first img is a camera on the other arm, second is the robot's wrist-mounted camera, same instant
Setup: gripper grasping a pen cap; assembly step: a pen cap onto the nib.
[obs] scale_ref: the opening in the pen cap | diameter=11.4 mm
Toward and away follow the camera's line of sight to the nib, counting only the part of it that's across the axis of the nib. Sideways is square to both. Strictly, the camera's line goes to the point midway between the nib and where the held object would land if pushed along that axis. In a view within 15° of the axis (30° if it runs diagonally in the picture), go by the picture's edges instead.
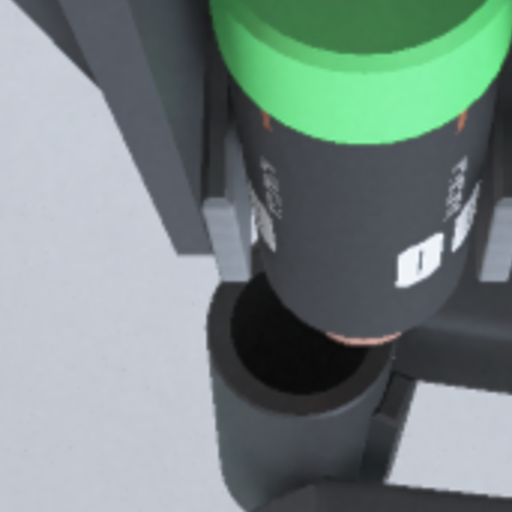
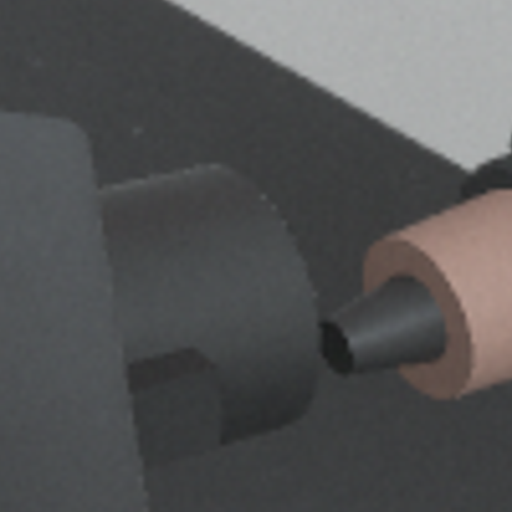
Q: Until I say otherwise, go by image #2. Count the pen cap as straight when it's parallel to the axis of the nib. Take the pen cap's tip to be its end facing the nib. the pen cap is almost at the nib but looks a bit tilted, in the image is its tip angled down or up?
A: its tip is angled down.

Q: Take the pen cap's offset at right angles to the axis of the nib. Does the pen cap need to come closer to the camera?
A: Yes.

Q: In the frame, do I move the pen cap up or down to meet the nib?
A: down
